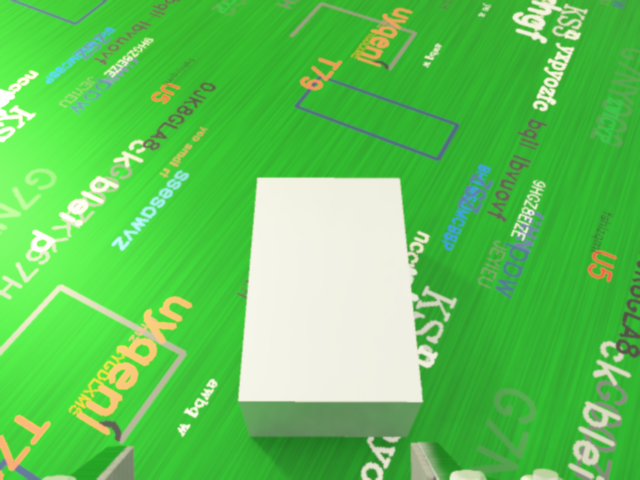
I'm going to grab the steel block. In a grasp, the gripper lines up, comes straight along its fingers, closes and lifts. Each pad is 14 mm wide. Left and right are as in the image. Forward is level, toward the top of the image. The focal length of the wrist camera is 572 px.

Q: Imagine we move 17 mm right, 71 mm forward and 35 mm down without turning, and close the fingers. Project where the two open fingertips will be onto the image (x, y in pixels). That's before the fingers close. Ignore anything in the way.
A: (243, 291) and (427, 290)

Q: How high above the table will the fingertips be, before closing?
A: 25 mm

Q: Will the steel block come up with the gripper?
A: Yes.

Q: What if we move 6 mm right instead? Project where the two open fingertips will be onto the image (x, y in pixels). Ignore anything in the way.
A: (160, 475) and (436, 471)

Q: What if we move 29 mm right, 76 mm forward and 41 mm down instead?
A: (277, 289) and (454, 287)

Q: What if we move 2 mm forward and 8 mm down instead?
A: (144, 476) and (406, 473)
